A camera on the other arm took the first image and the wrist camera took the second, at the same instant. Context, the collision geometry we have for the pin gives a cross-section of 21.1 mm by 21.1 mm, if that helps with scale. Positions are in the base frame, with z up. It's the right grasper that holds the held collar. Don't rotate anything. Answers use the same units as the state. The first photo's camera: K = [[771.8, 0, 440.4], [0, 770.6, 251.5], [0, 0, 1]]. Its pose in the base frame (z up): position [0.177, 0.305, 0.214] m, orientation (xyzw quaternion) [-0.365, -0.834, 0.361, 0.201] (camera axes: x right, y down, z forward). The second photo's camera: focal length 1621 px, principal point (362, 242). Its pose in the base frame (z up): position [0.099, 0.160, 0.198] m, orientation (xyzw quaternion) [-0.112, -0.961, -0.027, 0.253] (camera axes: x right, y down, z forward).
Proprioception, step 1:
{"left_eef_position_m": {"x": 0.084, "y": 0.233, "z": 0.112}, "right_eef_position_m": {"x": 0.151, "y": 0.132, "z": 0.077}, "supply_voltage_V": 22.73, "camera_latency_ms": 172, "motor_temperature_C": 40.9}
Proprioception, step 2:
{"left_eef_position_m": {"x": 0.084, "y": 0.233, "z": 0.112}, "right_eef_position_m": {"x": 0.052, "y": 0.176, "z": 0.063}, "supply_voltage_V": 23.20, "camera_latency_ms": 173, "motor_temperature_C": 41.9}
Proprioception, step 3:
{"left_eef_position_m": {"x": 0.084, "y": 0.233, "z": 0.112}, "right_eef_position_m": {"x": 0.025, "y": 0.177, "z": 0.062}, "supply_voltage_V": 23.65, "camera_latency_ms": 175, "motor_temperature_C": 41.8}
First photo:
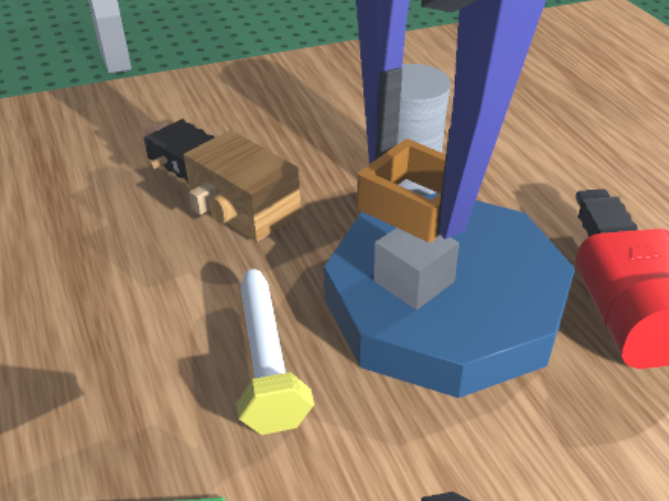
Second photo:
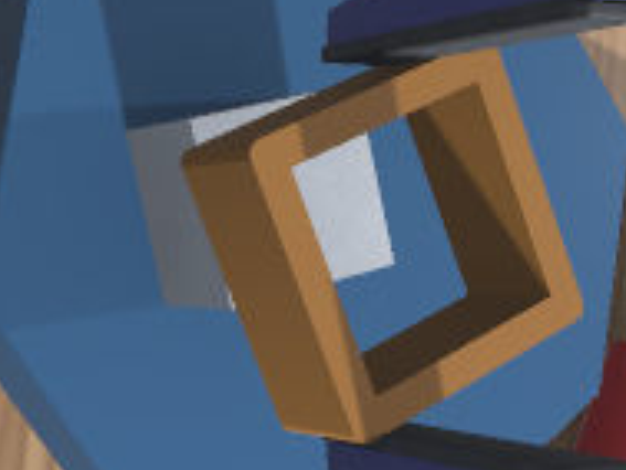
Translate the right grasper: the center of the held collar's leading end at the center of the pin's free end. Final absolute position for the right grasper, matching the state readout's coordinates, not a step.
{"x": 0.019, "y": 0.173, "z": 0.040}
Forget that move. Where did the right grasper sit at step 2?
{"x": 0.052, "y": 0.176, "z": 0.063}
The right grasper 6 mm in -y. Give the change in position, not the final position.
{"x": 0.000, "y": -0.006, "z": 0.000}
